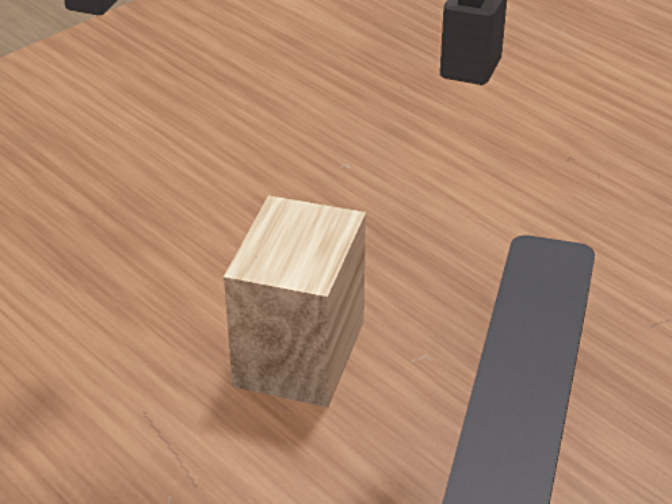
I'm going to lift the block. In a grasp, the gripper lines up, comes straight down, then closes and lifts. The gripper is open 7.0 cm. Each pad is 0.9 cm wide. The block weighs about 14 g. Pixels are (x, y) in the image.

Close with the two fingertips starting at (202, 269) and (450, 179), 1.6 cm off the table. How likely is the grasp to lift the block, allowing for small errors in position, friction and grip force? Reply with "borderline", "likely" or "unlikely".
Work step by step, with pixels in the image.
Way in: clear.
The fingers overlap it by 1.7 cm from their tips.
They only catch its edge, so the first finger pushes it aside.
Answer: unlikely
